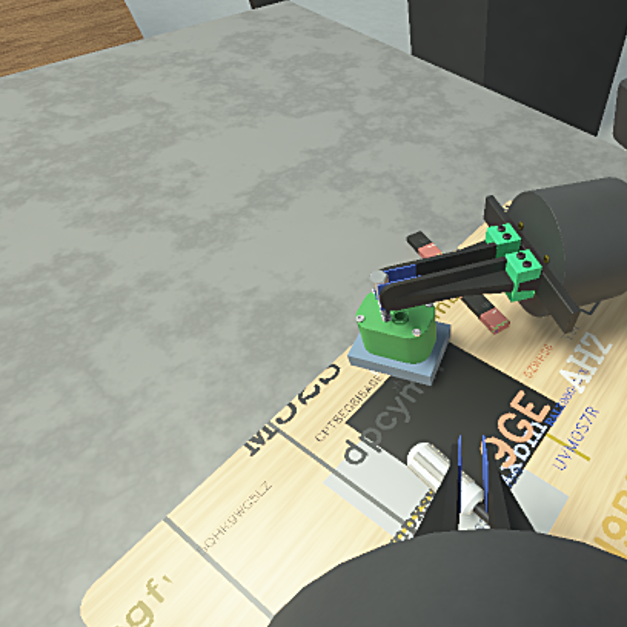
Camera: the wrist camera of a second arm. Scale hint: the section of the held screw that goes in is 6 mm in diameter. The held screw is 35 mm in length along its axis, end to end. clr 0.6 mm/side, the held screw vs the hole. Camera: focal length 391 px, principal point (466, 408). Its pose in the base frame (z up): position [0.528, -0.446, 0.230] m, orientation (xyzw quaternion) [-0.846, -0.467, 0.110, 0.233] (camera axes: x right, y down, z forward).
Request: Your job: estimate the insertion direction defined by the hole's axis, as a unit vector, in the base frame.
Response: [0.00, 0.00, -1.00]
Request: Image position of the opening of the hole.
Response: (399, 315)
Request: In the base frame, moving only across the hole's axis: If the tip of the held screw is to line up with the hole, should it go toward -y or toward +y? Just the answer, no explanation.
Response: +y
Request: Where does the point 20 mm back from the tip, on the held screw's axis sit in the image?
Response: (382, 295)
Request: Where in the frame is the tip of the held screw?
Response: (386, 319)
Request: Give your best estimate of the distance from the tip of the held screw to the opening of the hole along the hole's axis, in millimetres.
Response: 0
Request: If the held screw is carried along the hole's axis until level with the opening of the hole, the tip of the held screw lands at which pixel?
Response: (387, 319)
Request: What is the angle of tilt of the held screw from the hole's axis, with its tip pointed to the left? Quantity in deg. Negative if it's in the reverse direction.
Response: 0
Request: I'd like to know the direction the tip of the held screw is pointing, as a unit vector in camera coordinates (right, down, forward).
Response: [-0.03, 0.50, 0.87]
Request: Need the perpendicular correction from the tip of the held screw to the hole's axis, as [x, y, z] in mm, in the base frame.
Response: [1.7, 8.3, 0.0]
